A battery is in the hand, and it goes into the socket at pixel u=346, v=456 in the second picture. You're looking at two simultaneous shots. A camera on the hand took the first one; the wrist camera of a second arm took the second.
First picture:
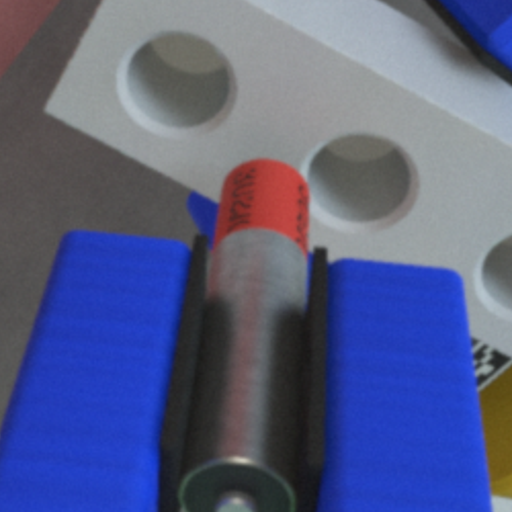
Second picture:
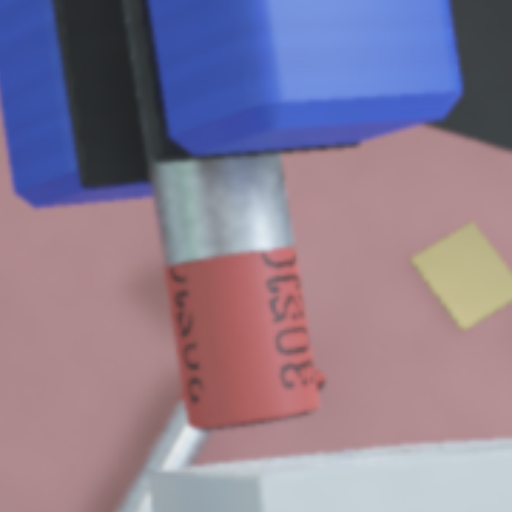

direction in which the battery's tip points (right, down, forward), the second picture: [0.15, 0.99, -0.01]
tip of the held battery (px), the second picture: x=254, y=420
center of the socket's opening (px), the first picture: x=358, y=183
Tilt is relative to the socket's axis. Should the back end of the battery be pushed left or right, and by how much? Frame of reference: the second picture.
Right, 3.0°
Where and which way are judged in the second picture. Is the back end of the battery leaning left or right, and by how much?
Left, 3.0°
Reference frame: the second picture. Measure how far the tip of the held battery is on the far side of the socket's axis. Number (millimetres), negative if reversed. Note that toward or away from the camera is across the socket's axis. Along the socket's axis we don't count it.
9
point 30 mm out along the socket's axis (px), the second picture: x=305, y=55
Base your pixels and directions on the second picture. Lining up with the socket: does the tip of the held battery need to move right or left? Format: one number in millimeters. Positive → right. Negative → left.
7
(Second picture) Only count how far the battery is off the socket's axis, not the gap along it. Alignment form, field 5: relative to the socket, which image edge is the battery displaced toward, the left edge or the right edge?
Left edge
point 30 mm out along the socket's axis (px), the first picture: x=354, y=347
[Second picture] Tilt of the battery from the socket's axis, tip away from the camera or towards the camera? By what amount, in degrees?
away, 4.3°
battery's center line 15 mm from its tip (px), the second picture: x=225, y=232
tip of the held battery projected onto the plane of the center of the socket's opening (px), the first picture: x=267, y=177
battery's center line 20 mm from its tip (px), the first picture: x=254, y=309
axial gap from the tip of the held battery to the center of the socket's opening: 3 mm
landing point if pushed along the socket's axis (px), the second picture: x=258, y=463
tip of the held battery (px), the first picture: x=265, y=192
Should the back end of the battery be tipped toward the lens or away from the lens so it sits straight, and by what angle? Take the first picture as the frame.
Toward the lens, 5.0°
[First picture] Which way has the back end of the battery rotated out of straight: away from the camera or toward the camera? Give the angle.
Away from the camera, 5.0°
